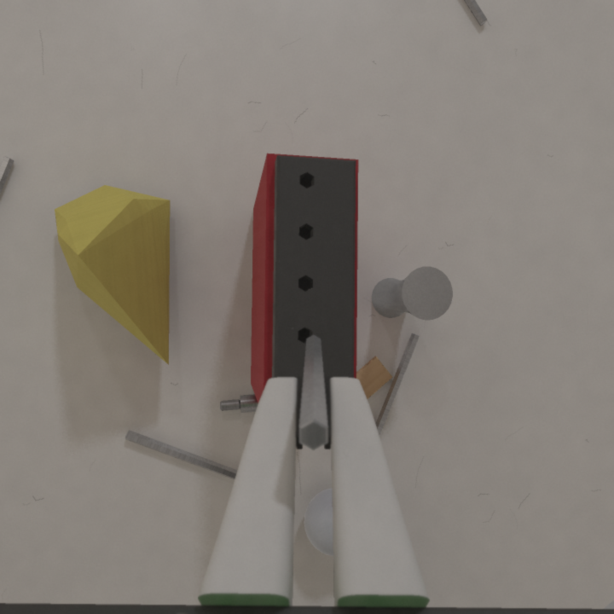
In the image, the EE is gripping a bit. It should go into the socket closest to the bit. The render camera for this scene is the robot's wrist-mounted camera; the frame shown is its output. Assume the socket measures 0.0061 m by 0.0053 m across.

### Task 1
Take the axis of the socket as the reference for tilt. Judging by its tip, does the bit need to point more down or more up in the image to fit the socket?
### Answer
down

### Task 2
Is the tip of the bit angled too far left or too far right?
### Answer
Too far right

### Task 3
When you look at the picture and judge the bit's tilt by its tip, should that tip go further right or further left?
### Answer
The tip should go further left.

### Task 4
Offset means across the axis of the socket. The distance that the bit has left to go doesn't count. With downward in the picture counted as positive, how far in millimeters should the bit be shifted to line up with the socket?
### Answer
-1.8 mm
